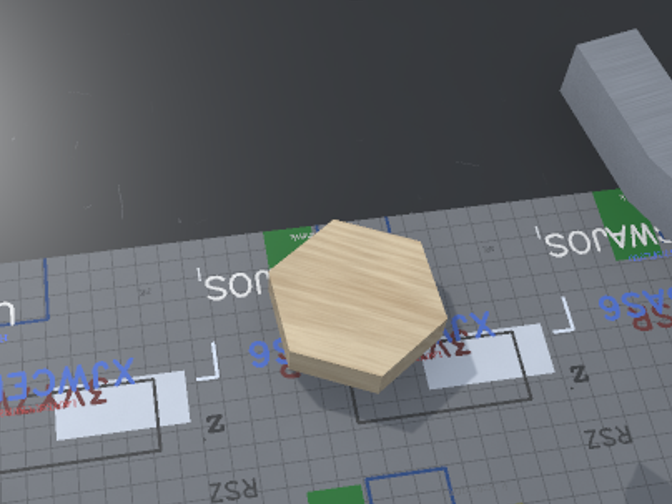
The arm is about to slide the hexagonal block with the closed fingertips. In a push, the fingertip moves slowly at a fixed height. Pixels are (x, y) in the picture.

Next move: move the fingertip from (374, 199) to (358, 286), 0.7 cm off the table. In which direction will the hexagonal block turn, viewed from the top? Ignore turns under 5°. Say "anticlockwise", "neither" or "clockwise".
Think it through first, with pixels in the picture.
In the picture, it goes mostly down.
The center of mass is at (355, 304).
The push's line passes through the center of mass.
Pushing down, through the center of mass, slides it with almost no turn.
Answer: neither
